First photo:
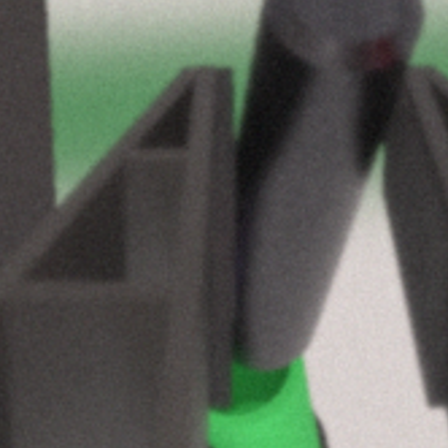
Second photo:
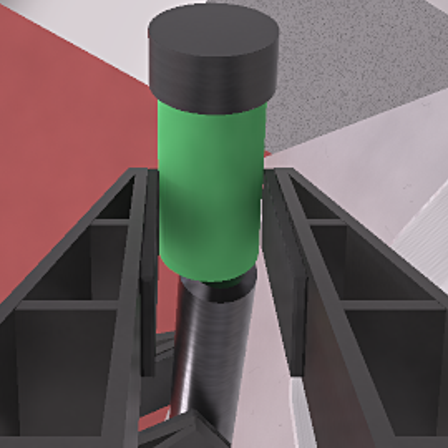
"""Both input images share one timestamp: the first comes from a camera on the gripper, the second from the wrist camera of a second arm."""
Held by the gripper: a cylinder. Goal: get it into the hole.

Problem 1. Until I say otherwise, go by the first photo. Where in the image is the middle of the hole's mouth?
(235, 358)
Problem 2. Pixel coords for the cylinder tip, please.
(258, 319)
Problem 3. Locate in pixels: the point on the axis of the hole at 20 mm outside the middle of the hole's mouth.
(218, 293)
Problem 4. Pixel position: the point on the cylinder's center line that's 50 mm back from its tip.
(309, 132)
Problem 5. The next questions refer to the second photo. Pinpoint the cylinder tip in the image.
(218, 263)
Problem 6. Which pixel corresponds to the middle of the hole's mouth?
(208, 248)
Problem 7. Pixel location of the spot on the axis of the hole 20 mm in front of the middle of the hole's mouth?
(206, 327)
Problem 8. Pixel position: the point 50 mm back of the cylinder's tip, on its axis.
(204, 400)
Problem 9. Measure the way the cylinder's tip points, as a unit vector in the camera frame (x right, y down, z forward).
[0.04, -0.79, -0.61]
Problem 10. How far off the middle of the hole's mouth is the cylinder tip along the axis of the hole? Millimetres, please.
7.2 mm
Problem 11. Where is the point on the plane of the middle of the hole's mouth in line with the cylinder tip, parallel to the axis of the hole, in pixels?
(219, 234)
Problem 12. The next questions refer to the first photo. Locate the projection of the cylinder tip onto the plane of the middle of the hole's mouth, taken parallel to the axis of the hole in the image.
(263, 341)
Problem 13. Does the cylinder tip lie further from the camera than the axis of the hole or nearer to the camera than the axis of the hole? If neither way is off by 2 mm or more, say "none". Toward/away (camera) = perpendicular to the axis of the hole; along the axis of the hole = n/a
none
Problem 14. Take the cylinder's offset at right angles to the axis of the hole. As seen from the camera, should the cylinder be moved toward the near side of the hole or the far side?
near
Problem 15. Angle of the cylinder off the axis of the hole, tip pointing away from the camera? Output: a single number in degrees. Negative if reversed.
5
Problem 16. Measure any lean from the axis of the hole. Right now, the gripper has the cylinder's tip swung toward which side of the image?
Left
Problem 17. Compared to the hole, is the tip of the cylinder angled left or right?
Left.
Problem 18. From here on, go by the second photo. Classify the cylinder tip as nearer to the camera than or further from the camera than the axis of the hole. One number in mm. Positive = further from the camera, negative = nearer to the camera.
4.2
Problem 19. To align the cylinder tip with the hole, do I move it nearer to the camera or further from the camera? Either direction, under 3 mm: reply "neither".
nearer
